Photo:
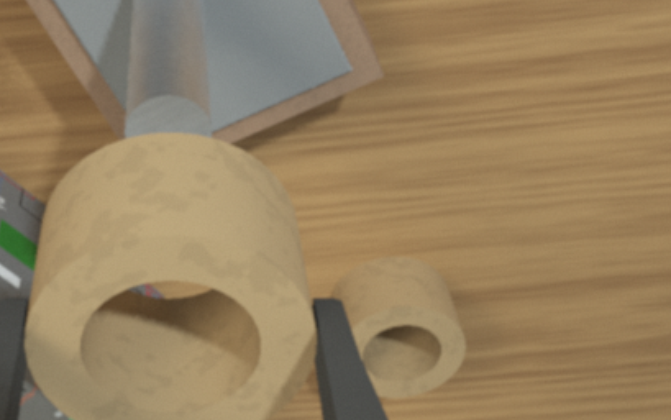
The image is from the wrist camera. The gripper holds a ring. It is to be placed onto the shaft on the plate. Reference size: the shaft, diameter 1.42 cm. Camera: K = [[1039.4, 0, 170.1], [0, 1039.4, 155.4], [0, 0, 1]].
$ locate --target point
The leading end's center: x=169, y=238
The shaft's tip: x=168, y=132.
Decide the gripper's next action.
It's lined up and straight, so slide it straight on.

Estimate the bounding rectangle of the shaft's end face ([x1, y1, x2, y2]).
[125, 95, 211, 168]

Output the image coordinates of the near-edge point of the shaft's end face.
x=168, y=95

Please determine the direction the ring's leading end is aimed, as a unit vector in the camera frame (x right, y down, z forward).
[0.00, -0.56, 0.83]

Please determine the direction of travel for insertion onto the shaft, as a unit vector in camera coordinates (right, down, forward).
[0.00, -0.56, 0.83]

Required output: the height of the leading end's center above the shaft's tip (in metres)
0.0289

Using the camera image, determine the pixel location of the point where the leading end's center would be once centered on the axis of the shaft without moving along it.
x=168, y=245

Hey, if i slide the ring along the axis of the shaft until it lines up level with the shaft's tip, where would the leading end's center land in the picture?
x=169, y=126

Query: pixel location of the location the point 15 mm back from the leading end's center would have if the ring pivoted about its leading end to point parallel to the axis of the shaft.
x=170, y=312
